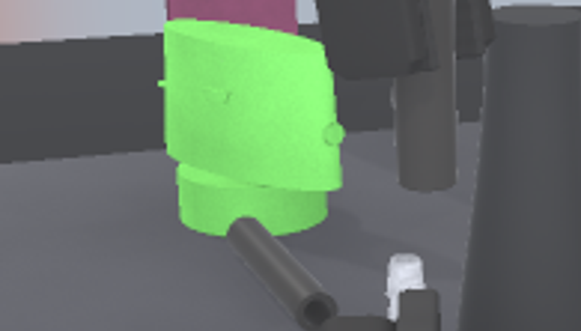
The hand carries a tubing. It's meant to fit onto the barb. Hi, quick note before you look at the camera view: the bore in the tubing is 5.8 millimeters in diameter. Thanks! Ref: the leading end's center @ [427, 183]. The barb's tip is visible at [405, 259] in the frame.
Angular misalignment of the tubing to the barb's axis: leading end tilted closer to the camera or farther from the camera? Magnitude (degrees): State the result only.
0°
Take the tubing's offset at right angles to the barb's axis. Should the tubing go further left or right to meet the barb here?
left
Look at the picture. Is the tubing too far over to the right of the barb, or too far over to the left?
right
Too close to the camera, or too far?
Too far.
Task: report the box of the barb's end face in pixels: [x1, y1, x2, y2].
[390, 254, 420, 264]
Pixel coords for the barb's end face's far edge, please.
[405, 254]
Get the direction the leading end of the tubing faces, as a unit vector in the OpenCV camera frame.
[0.00, 0.92, 0.39]
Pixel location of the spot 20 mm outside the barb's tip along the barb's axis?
[402, 119]
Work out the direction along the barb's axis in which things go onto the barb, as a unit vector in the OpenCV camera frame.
[-0.02, 0.92, 0.38]
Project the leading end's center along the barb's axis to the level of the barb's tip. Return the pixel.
[428, 237]
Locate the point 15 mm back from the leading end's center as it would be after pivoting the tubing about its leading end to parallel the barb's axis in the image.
[426, 79]
